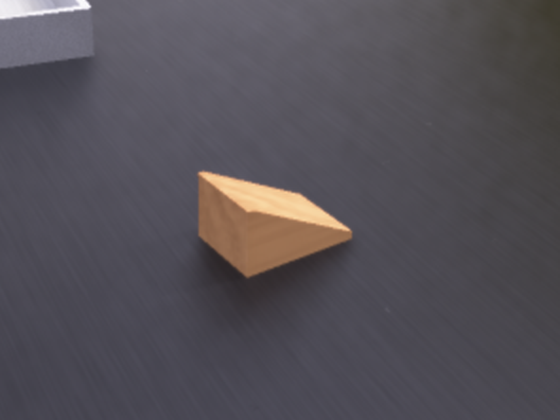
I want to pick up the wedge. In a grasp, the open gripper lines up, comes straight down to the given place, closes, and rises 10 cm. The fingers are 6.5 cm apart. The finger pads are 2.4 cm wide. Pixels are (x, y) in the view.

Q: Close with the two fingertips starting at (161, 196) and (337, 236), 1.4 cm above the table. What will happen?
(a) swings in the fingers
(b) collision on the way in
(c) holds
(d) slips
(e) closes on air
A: d
